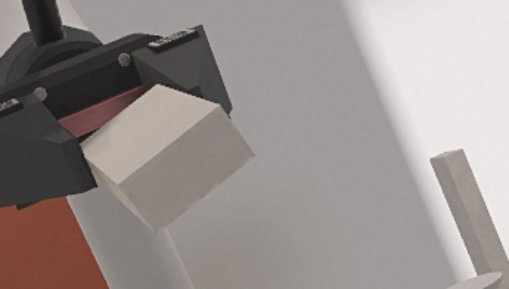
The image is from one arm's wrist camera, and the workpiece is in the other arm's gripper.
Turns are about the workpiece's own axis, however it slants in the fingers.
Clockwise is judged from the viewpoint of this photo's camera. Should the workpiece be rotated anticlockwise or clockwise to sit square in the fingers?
clockwise

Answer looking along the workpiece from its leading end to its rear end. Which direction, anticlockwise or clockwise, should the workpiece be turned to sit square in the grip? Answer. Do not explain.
clockwise

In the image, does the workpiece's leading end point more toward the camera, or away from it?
toward

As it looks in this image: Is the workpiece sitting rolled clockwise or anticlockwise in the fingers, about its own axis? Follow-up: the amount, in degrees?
anticlockwise, 15°

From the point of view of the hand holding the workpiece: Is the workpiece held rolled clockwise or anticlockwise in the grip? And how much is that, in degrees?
clockwise, 15°
